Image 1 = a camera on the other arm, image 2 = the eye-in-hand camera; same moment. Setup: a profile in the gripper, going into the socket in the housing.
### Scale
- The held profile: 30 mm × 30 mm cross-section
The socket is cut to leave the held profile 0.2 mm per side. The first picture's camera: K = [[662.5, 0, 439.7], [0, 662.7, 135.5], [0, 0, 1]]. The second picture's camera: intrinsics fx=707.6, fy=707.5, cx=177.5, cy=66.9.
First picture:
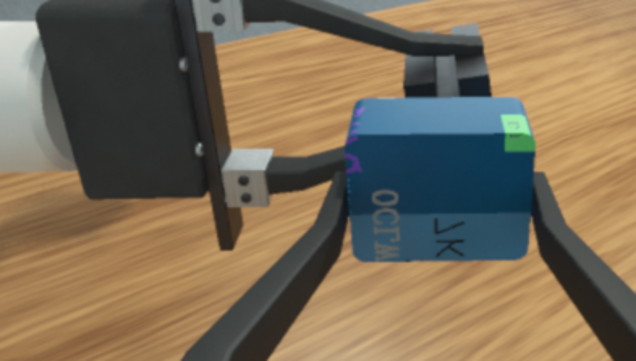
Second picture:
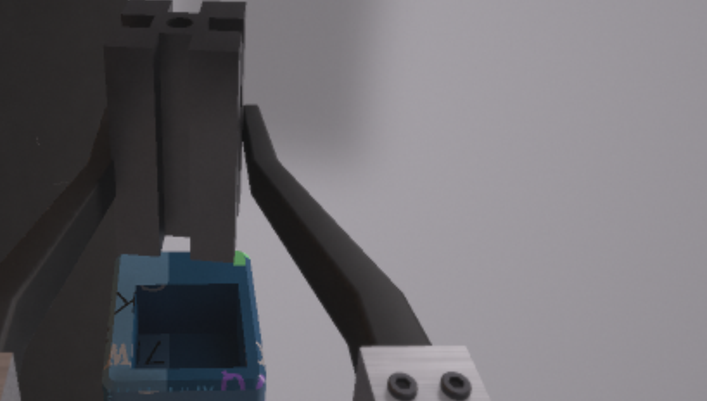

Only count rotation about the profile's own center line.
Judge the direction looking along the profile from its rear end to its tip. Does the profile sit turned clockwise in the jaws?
yes
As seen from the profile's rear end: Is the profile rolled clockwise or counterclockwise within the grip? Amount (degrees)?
clockwise, 8°
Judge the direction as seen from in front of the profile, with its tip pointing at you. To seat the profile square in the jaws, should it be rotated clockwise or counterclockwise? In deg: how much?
clockwise, 8°
